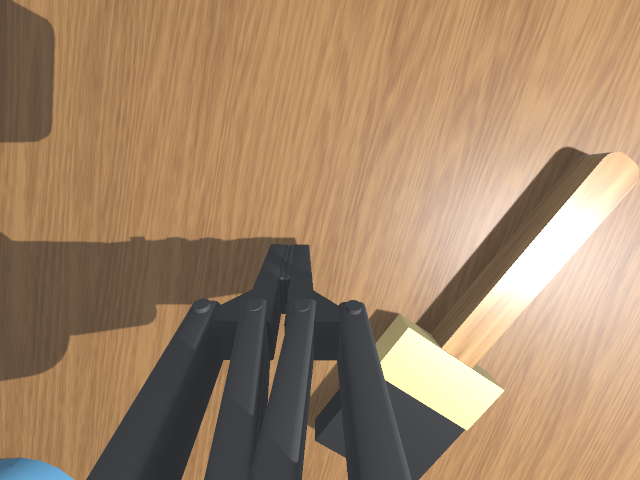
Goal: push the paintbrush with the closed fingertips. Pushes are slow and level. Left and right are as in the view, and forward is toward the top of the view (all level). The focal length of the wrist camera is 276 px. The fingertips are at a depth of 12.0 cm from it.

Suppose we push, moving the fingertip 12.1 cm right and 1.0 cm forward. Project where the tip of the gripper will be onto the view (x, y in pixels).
(568, 237)

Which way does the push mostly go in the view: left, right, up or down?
right

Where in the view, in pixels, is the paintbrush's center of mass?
(445, 357)

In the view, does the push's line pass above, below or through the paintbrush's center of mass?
Above it

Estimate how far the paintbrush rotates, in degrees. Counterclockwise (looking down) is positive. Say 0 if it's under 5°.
-17
